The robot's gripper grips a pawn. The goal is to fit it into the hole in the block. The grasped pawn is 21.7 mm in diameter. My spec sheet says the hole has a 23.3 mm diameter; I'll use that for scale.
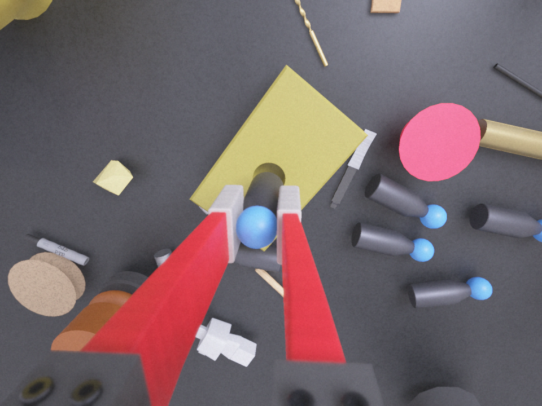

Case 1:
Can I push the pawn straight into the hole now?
Yes. It's lined up and straight, so guide it straight in.

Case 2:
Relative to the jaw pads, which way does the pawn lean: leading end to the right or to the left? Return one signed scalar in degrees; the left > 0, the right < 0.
0

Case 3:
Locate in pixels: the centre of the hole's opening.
[269, 178]

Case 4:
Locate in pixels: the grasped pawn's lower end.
[266, 188]

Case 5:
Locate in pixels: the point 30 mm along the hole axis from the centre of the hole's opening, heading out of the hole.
[265, 192]

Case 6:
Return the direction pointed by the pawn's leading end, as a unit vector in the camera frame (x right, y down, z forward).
[0.06, -0.35, 0.94]

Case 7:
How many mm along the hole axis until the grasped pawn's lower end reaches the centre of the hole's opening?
20 mm

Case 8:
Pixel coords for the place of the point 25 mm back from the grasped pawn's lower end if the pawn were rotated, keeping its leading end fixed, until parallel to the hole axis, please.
[263, 202]
